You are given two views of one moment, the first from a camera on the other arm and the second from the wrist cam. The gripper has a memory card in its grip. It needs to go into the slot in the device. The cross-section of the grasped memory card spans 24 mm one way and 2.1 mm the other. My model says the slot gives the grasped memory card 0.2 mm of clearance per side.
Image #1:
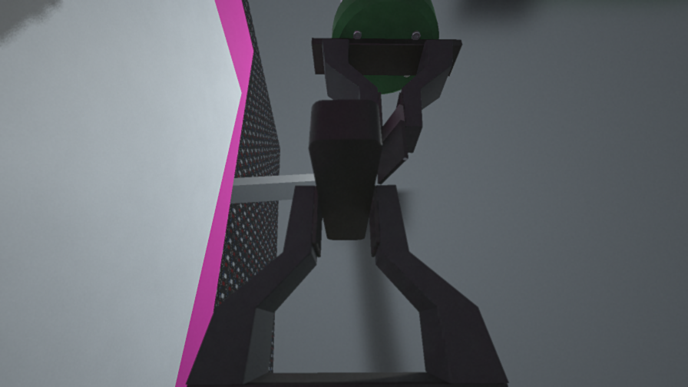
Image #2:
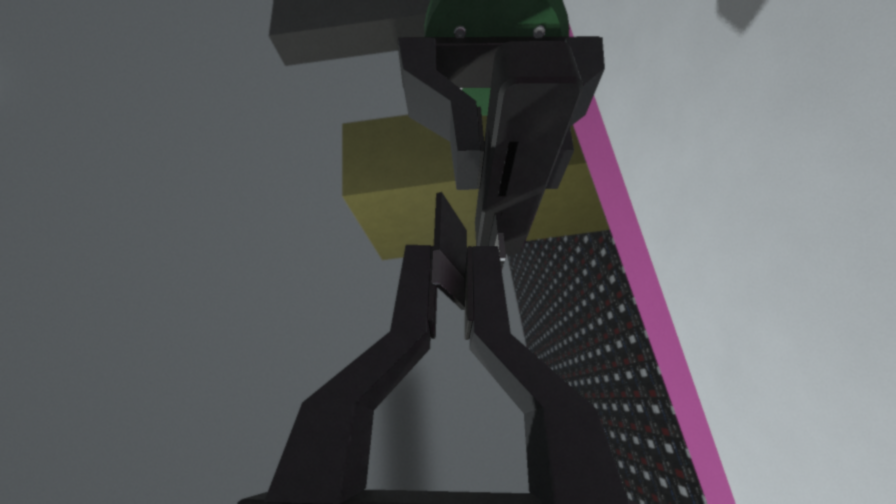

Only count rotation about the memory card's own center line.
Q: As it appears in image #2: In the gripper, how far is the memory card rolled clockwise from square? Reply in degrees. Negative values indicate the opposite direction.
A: -22.2
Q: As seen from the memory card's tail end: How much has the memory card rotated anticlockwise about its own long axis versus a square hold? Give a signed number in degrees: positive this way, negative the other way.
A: +22.2
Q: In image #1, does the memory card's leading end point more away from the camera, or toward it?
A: Toward
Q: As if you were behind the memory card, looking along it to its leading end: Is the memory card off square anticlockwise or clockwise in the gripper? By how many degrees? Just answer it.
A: Anticlockwise, 22.2°
